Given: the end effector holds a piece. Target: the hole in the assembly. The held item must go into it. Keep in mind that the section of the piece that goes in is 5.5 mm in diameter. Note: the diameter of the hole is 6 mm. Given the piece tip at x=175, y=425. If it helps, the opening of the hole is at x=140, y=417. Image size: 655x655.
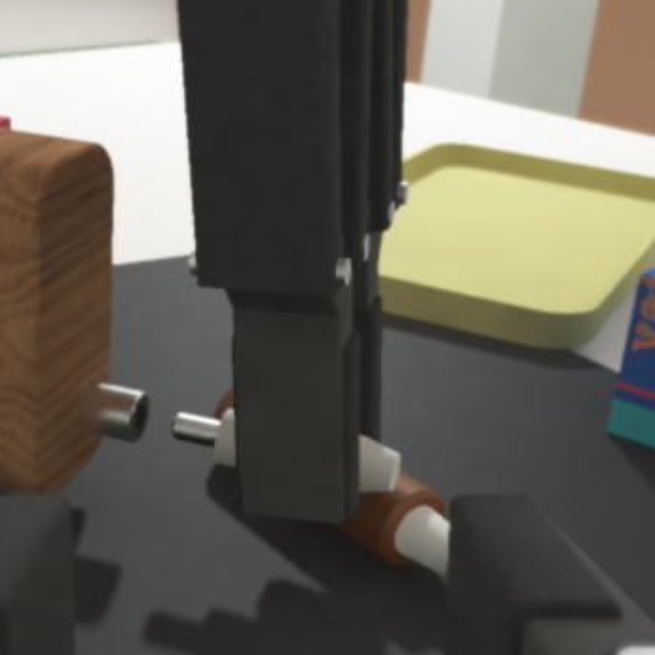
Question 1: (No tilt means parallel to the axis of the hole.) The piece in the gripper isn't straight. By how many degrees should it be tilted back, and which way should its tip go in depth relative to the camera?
2.4°, tip toward the camera
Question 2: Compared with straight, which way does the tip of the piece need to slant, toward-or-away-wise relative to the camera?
Toward the camera
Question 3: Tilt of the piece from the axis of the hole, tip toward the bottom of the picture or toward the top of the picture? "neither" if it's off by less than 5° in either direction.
neither
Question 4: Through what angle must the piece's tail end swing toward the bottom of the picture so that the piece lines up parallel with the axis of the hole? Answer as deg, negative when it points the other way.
-0.3
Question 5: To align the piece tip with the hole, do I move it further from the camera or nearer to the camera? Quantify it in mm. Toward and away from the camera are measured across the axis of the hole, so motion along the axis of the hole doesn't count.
3.9 mm further
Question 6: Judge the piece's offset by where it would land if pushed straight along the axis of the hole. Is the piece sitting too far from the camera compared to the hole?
No
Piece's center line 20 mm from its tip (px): x=266, y=445
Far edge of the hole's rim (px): x=144, y=418
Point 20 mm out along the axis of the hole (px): x=229, y=435
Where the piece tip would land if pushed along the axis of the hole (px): x=134, y=417
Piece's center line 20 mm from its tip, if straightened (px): x=267, y=444
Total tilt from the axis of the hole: 2.4°
